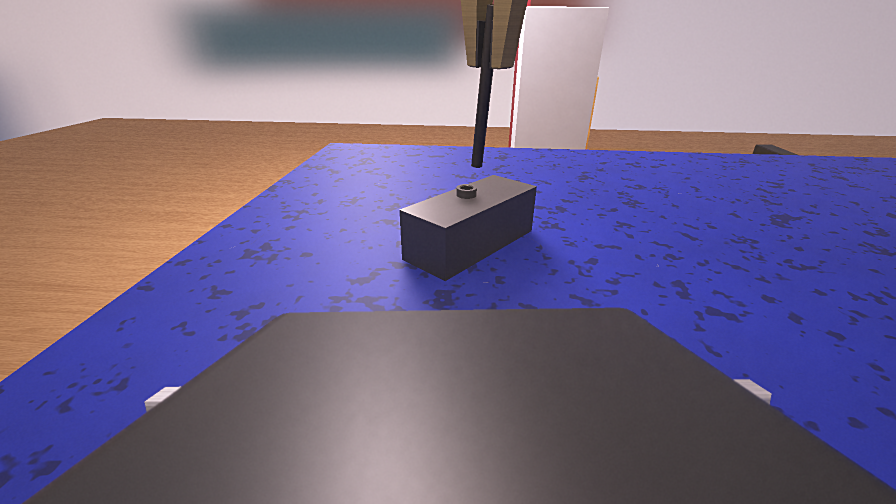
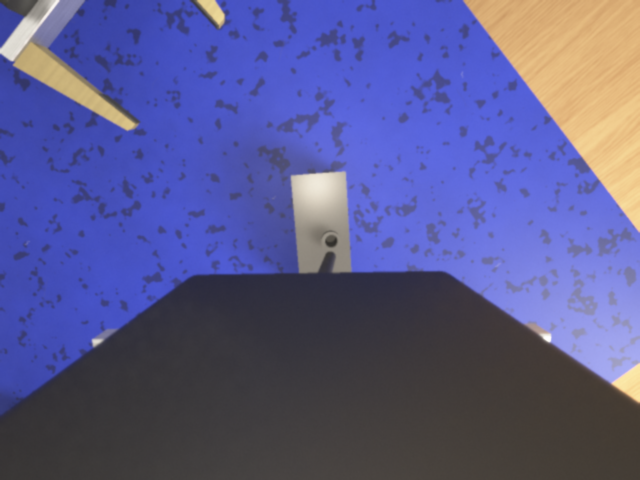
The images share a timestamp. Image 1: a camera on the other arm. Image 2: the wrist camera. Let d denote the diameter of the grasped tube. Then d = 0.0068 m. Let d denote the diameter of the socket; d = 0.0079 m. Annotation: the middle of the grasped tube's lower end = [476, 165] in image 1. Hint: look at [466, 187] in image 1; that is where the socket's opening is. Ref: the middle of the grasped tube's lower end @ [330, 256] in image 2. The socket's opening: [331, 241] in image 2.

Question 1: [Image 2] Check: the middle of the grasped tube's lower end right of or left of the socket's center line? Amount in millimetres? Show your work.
Tip at [330, 256], socket at [331, 241]
Gap along the axis ≈ 12.2 mm
Pushed straight in, it lands at [329, 252]
Its miss has a component of 1.4 px left
Scale that way ≈ 1.54 px/mm
Offset = 1.4 / 1.54 = 0.9 mm
Final answer: Left, 0.9 mm
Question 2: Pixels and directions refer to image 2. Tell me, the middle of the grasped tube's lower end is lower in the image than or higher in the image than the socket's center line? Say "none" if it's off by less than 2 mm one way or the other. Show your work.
Tip at [330, 256], socket at [331, 241]
Gap along the axis ≈ 12.2 mm
Pushed straight in, it lands at [329, 252]
Its miss has a component of 10.9 px down in the image
Scale that way ≈ 1.51 px/mm
Offset = 10.9 / 1.51 = 7.2 mm
Final answer: Lower
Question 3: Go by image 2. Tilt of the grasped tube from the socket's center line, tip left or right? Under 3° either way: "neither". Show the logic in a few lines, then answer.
Tip at [330, 256]
30 mm back along its center line: [326, 268]
If it were straight, that would be at [333, 271]
The difference has a component of 6.7 px left
At about 1.96 px/mm, that's 6.7 / 1.96 = 3.4 mm
Its back end leans asin(3.4 / 30) = 7° that way, so its tip points right
Final answer: Right
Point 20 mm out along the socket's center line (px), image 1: [467, 154]
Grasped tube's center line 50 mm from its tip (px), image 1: [486, 77]
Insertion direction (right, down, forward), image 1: [-0.01, 0.88, 0.48]
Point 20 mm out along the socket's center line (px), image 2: [332, 247]
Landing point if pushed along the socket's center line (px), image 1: [475, 185]
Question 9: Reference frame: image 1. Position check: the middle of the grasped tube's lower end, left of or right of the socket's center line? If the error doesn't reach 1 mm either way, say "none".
Right
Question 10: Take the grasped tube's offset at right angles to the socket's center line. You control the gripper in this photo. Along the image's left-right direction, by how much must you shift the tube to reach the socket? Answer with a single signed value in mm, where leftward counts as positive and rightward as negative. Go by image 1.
+5.6 mm
